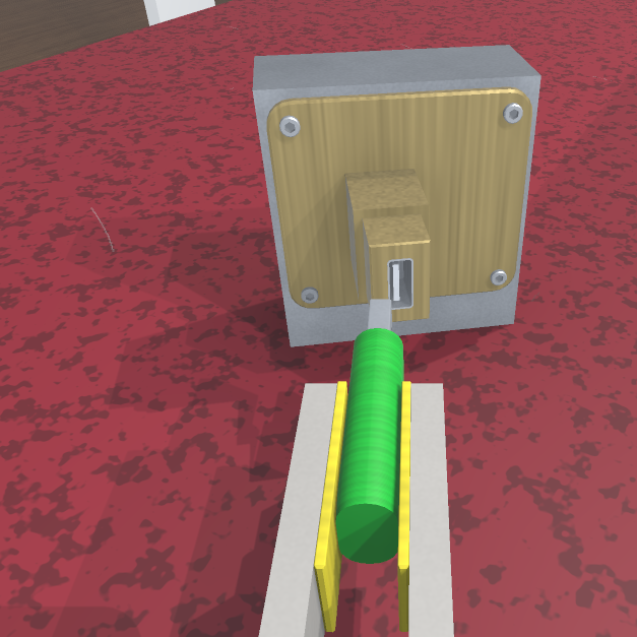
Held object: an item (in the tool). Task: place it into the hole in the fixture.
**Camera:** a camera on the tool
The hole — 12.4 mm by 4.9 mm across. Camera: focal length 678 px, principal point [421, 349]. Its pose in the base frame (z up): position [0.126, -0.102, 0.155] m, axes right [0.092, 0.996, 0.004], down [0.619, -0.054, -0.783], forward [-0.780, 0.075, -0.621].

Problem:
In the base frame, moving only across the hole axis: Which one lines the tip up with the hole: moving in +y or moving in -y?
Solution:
+y

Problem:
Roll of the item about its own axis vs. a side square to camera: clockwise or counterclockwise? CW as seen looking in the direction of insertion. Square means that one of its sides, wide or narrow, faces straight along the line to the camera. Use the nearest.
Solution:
counterclockwise

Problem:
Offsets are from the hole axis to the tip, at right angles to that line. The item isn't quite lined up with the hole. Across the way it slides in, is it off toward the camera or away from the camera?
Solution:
away

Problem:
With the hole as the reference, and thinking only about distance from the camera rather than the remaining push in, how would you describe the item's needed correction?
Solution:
Closer to the camera

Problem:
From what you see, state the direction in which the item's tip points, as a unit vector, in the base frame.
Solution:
[-1.00, 0.09, 0.03]

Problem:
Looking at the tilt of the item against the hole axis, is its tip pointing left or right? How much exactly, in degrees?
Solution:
right, 10°

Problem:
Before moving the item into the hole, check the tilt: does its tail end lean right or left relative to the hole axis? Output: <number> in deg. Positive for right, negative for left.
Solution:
-10

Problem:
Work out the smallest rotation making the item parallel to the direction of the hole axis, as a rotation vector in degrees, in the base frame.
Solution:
[0, -2, 10]

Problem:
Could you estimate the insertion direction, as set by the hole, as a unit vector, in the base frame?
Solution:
[-1.00, -0.08, 0.00]
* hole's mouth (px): [400, 284]
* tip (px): [381, 321]
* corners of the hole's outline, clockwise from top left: [389, 261], [411, 259], [411, 306], [390, 308]
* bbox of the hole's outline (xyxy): [389, 259, 411, 308]
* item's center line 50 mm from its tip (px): [369, 516]
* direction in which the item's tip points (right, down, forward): [-0.01, -0.64, 0.76]
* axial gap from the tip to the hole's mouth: 11 mm
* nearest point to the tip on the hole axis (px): [408, 311]
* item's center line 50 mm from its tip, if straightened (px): [423, 506]
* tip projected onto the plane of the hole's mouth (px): [375, 294]
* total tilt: 10°
